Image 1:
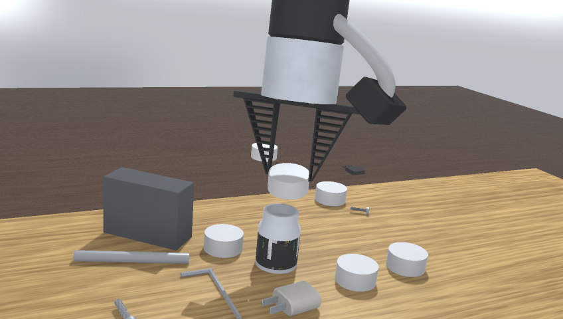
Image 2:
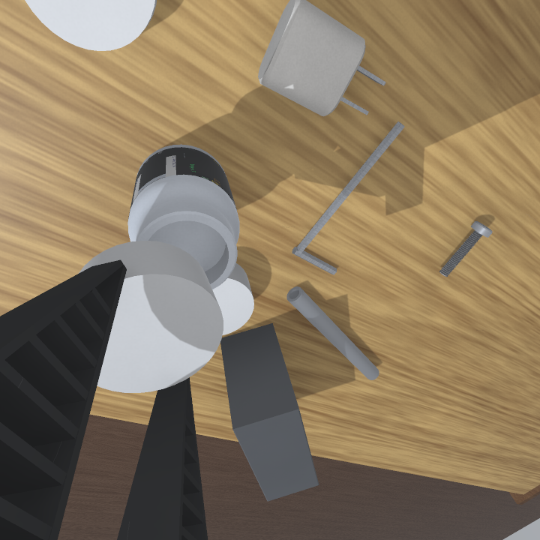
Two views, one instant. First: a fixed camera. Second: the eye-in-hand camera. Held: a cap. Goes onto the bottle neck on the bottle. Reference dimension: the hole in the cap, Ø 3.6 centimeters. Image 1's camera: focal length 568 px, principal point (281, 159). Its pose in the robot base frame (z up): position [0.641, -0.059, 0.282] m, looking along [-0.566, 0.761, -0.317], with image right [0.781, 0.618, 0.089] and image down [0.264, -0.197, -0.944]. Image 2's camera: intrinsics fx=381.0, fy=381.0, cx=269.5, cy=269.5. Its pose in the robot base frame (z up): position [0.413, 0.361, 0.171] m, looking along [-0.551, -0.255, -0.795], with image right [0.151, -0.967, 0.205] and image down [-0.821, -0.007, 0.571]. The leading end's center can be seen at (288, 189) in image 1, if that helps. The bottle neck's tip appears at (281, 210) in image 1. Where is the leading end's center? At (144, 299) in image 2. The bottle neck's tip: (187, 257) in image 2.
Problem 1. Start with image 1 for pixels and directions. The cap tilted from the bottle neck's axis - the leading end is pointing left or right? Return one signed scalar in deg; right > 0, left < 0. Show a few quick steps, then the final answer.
Leading end at (288, 189)
10 mm back along its center line: (288, 180)
If it were straight, that would be at (288, 179)
The difference has a component of 0.2 px left
At about 1.02 px/mm, that's 0.2 / 1.02 = 0.2 mm
Its back end leans asin(0.2 / 10) = 1° that way, so its leading end points right
So: 1
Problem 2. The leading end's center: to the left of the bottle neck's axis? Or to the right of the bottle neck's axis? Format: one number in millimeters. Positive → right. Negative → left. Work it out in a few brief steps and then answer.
Leading end at (288, 189), bottle neck at (281, 210)
Gap along the axis ≈ 17.5 mm
Pushed straight on, it lands at (286, 205)
Its miss has a component of 4.7 px right
Scale that way ≈ 1.01 px/mm
Offset = 4.7 / 1.01 = 4.7 mm
So: 4.7
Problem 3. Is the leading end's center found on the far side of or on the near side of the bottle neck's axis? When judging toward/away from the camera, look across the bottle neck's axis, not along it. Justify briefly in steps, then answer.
Image 1: leading end at (288, 189), bottle neck at (281, 210)
Image 2: leading end at (144, 299), bottle neck at (187, 257)
Let g be the gap along the axis, d the offset away from image 1's camera, and s the offset to the right in image 1
s ≈ 4.6 mm
In image 1 it looks 21.3 mm out along the axis: 0.92 g + 0.4 d = 21.3
In image 2 it looks -13.7 mm across the axis (right is positive): -0.85 d - 0.52 s = -13.7
Solving: g = 17.4 mm, d = 13.3 mm
So: far side
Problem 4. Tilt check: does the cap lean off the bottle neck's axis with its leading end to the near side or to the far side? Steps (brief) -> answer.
If it were straight, the cap would be seen about 69° from end-on
It's seen about 60° from end-on
Its back end leans 69 - 60 = 9° to the near side, so its leading end points to the far side
So: far side
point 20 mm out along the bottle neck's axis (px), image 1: (283, 191)
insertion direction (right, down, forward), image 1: [-0.09, 0.94, 0.32]
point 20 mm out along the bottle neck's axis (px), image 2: (189, 293)
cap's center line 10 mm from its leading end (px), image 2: (147, 319)
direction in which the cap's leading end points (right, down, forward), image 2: [-0.35, -0.50, 0.79]
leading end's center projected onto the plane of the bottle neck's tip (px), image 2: (147, 267)
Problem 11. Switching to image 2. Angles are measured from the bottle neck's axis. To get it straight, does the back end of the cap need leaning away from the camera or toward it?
Away from the camera
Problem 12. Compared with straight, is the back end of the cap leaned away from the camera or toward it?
Toward the camera
